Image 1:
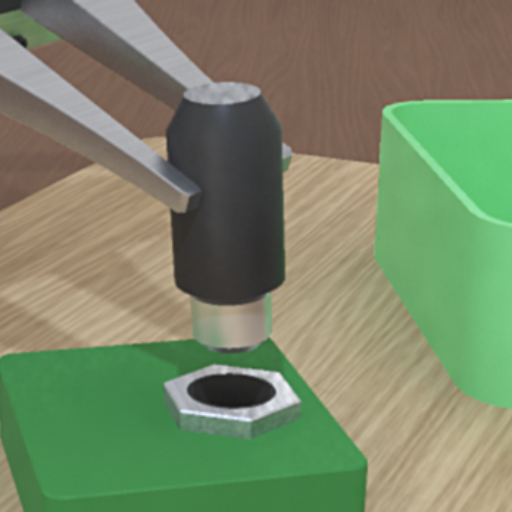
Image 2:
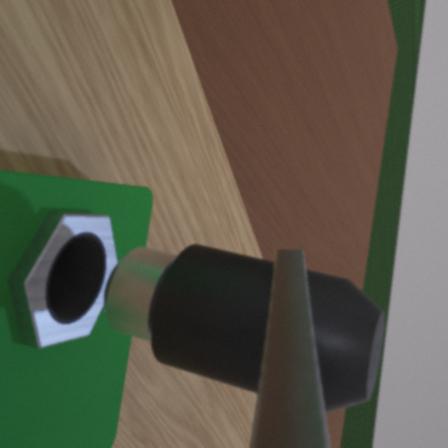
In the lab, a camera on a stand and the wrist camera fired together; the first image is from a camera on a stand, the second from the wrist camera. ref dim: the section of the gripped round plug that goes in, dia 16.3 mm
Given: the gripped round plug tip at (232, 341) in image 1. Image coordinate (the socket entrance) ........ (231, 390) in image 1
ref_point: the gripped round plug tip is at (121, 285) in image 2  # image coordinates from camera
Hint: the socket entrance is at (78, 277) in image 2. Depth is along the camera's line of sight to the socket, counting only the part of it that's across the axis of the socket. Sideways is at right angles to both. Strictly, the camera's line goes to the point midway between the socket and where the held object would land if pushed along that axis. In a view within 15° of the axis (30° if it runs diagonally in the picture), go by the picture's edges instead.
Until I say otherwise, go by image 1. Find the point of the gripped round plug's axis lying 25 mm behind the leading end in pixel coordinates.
(227, 226)
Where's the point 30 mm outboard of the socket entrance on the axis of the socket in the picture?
(235, 251)
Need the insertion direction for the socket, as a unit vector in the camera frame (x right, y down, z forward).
[-0.02, 0.93, 0.38]
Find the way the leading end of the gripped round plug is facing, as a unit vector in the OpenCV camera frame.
[0.05, 0.90, 0.43]
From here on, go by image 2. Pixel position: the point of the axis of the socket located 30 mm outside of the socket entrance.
(206, 300)
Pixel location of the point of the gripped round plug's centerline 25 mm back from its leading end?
(234, 316)
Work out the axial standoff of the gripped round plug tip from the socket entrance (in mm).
11
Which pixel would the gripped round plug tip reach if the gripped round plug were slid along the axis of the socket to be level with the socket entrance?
(77, 277)
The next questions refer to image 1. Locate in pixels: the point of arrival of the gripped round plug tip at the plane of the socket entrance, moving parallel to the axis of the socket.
(231, 390)
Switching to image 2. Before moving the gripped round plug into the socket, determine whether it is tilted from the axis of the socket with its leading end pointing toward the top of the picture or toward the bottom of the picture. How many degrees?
3.8 degrees up
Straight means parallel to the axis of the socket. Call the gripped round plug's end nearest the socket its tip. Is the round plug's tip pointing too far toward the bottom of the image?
No
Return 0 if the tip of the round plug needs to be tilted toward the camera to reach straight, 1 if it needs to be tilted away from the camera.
1
